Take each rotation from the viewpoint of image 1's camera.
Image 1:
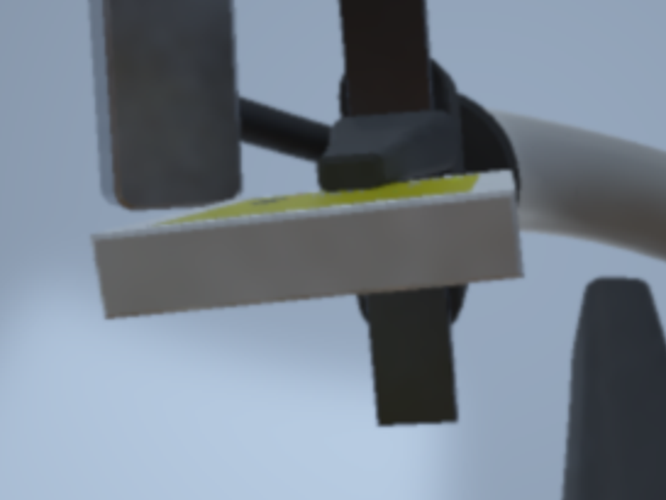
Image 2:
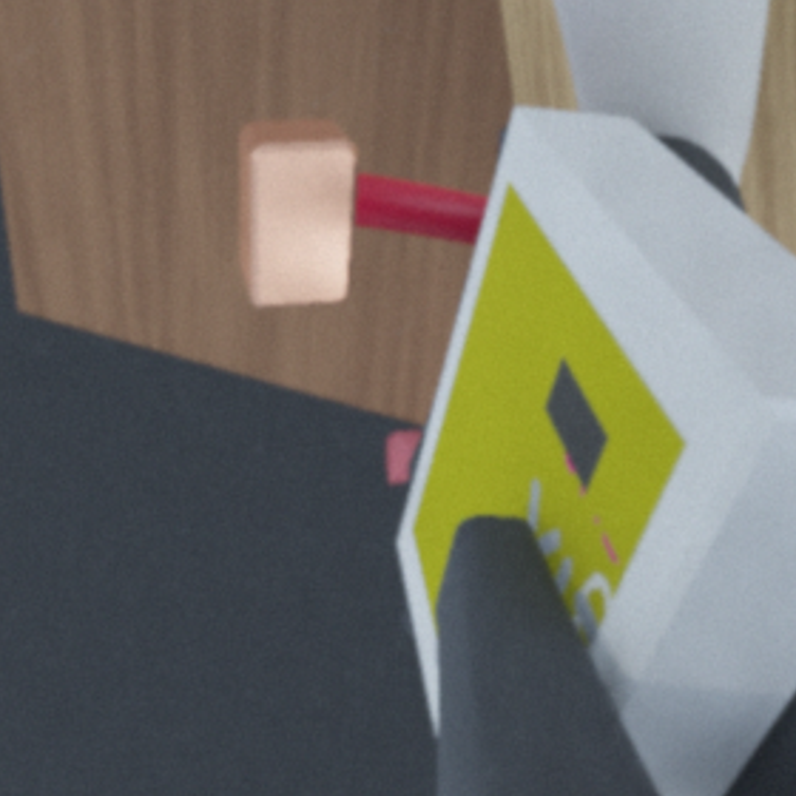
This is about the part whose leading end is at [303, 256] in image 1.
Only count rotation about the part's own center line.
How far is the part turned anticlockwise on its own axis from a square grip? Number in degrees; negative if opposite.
+2.1
